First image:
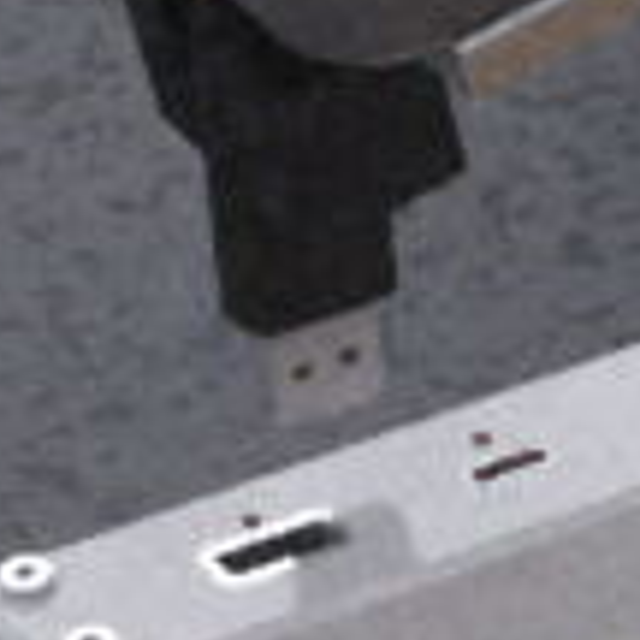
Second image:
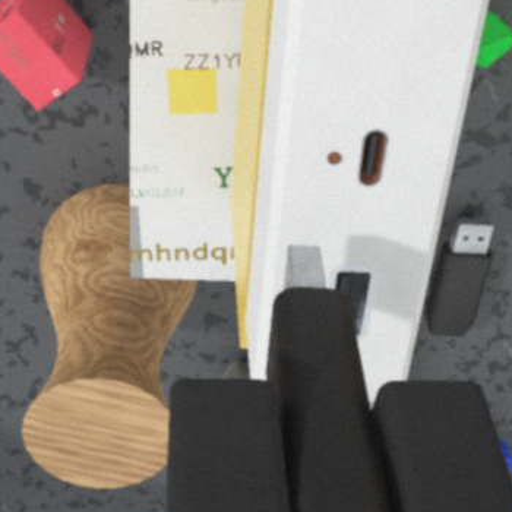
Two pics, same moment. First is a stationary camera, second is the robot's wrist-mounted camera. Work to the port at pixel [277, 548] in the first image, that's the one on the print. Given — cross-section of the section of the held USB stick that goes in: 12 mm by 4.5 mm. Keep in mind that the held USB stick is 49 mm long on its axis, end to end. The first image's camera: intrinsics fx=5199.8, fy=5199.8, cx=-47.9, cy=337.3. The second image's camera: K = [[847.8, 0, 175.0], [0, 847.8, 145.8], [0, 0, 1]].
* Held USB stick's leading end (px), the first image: (321,404)
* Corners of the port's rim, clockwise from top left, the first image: (207,556), (321,515), (346,540), (231,581)
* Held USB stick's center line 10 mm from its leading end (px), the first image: (312,317)
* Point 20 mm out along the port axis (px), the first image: (260,376)
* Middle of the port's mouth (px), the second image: (349,304)
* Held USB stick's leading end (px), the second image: (299,278)
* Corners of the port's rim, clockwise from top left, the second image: (337,270), (371,272), (360,335), (327,334)
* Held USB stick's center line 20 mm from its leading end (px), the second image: (311,382)
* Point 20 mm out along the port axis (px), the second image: (373,400)
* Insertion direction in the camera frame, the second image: [0.02, -0.49, 0.87]
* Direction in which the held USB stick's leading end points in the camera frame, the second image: [0.06, -0.49, 0.87]
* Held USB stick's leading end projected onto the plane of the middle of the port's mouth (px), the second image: (294,246)
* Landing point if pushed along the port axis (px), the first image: (327,470)
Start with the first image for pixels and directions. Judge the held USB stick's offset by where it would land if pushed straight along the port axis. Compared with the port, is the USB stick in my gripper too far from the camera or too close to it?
It's too far from the camera.
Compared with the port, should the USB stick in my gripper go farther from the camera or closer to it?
It should go closer to the camera.
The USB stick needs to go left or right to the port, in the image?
Left
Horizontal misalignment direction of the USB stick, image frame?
right
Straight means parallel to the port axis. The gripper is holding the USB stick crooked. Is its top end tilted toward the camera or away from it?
away
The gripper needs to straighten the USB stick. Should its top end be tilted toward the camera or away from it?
toward
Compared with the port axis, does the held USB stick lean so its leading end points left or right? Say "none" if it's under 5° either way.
none
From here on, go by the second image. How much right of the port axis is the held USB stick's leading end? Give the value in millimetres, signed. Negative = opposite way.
-6.3
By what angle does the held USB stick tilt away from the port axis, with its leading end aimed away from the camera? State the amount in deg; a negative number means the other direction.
+1
